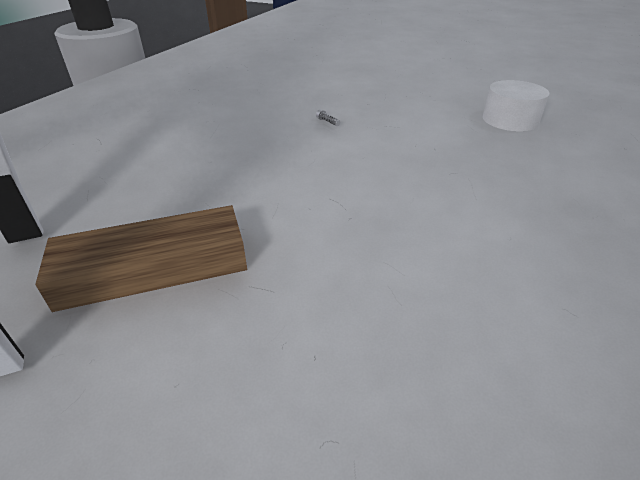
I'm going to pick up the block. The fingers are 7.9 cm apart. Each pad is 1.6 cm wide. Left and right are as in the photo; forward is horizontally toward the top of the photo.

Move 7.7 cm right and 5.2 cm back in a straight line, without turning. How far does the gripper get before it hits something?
About 2.8 cm
